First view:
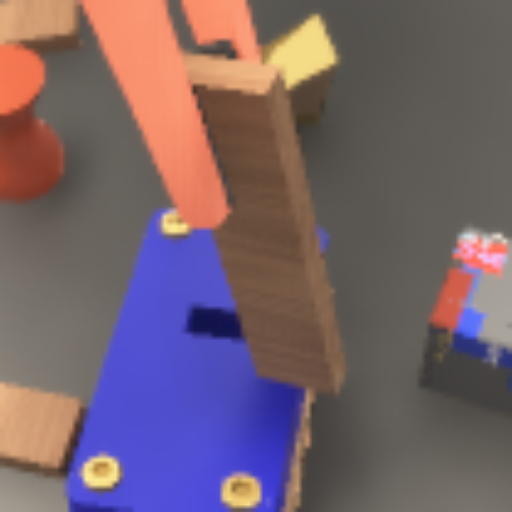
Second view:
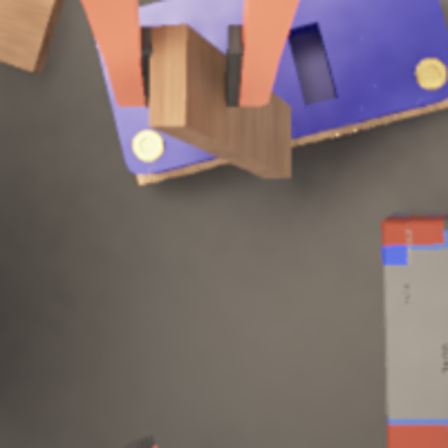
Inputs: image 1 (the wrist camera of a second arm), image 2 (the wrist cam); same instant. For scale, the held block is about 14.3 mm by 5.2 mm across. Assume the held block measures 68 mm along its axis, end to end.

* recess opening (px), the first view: (231, 324)
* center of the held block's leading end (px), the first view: (301, 373)
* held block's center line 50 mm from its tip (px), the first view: (248, 170)
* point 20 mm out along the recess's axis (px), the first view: (230, 240)
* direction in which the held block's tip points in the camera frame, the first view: [0.17, 0.45, 0.88]
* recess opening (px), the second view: (311, 63)
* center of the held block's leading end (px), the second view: (278, 142)
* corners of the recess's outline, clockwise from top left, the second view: (285, 29), (318, 21), (337, 97), (305, 105)
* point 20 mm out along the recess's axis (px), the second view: (310, 53)
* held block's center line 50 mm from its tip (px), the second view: (206, 98)
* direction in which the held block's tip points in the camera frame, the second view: [0.27, 0.14, 0.95]
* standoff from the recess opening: 1.5 mm
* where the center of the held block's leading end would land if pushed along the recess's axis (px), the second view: (278, 142)
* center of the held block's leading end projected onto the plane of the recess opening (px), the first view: (301, 379)
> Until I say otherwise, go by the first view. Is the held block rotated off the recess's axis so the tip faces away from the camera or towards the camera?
away
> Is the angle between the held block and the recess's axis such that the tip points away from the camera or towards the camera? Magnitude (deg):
away, 7.1°
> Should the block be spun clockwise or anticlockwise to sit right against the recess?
anticlockwise
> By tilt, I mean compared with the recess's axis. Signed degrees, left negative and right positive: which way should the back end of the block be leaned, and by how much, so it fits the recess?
+10.4°
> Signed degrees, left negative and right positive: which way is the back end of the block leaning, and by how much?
-10.4°
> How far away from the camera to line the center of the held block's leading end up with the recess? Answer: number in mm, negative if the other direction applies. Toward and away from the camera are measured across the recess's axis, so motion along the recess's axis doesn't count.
12.3
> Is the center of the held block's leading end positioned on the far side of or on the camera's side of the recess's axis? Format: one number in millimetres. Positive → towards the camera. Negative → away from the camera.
12.3
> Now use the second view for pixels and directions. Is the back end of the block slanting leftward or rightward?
It slants leftward.
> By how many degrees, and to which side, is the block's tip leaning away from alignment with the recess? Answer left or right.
10.4 degrees, right
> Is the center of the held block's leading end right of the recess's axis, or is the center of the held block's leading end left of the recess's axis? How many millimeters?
left, 6.6 mm
